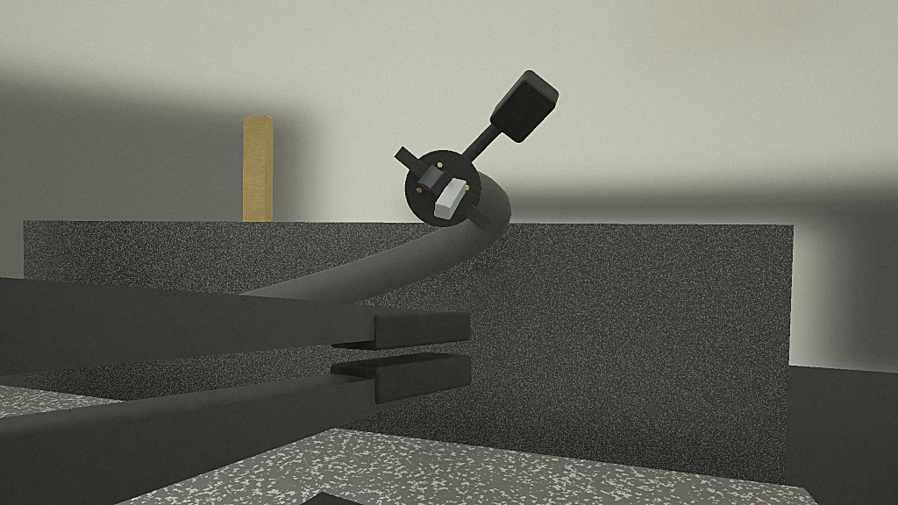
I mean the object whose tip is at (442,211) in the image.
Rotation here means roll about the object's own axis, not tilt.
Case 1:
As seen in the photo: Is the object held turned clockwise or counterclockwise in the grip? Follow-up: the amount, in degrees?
Counterclockwise, 32°
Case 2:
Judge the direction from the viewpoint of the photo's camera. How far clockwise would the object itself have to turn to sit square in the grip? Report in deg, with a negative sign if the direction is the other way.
32
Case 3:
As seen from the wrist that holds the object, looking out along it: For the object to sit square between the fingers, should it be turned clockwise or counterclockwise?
Counterclockwise
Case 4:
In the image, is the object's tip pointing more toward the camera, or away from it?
Toward
